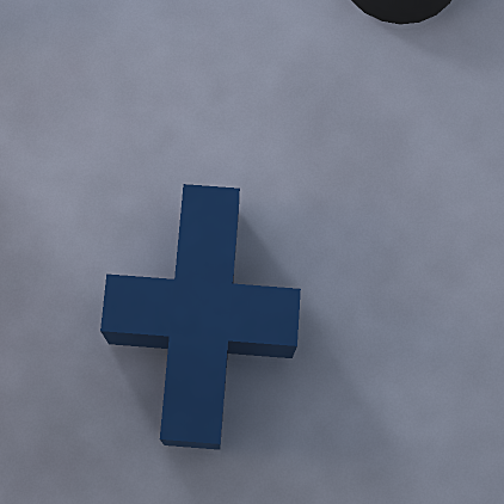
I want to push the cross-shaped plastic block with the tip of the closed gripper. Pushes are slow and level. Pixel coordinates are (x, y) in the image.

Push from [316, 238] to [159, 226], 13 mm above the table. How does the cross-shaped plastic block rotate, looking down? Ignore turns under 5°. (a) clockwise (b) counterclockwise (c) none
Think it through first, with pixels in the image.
In the image, it goes mostly left.
The center of mass is at [201, 317].
The push's line passes above the center of mass.
Pushing left, above the center of mass, turns it counterclockwise.
Answer: b
